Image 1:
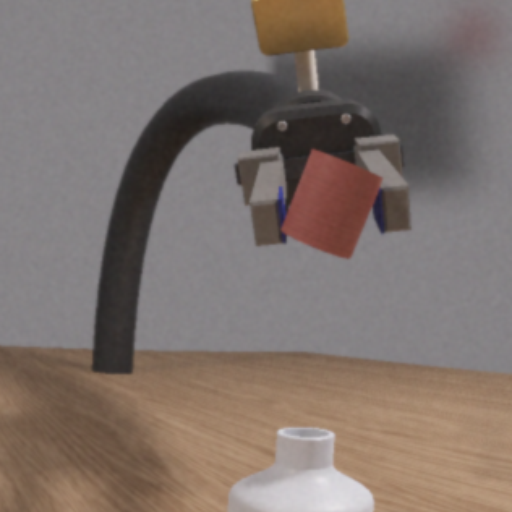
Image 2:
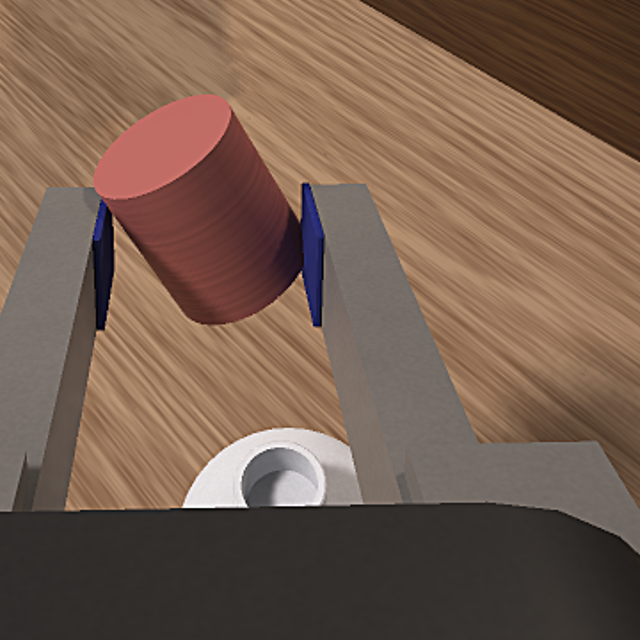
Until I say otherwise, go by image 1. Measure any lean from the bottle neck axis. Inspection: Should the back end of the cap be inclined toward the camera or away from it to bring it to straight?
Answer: The back end should be inclined 14° away from the camera.
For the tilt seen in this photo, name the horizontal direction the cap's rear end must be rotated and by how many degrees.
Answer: Left, 21°
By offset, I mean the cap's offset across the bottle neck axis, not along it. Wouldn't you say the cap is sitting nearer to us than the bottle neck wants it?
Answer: Yes
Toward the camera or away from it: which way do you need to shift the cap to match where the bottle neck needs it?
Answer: Away
